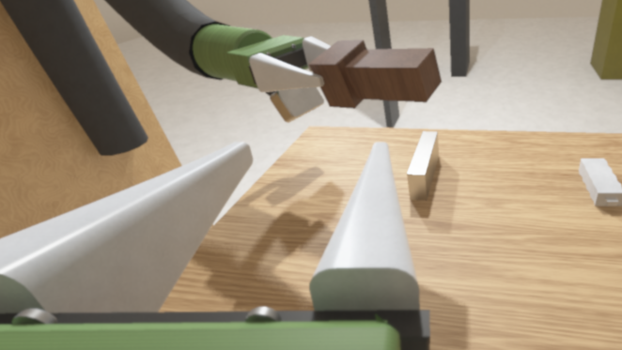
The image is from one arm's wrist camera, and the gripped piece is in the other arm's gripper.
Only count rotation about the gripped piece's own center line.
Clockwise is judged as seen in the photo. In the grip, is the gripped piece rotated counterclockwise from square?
yes
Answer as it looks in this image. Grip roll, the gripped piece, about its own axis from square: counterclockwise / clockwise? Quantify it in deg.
counterclockwise, 11.8 degrees
